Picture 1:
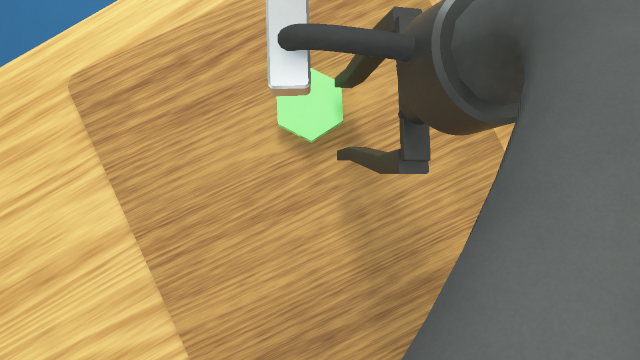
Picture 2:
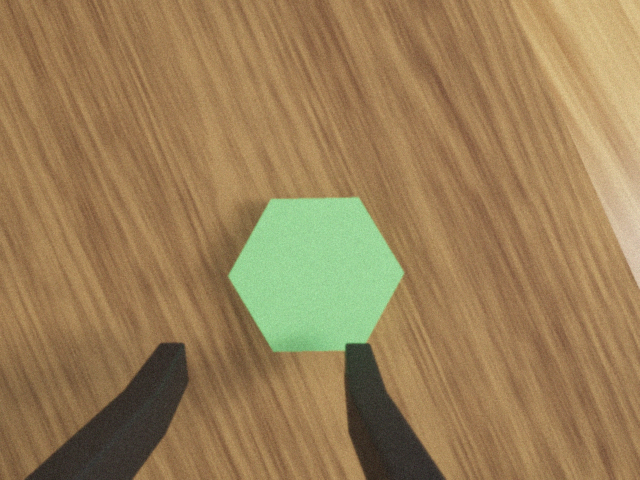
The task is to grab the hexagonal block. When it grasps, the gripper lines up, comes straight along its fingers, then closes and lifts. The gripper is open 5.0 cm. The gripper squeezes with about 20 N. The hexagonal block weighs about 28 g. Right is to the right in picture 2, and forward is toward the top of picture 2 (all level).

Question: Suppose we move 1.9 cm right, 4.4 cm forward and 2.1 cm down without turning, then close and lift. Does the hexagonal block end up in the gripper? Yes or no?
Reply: No

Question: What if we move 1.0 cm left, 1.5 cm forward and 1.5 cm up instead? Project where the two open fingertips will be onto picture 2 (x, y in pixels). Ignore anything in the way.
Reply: (137, 323) and (313, 323)

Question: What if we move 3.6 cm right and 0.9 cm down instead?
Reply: (301, 356) and (449, 357)

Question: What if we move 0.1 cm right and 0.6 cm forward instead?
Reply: (191, 343) and (348, 344)

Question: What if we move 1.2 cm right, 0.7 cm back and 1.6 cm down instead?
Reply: (234, 373) and (376, 373)
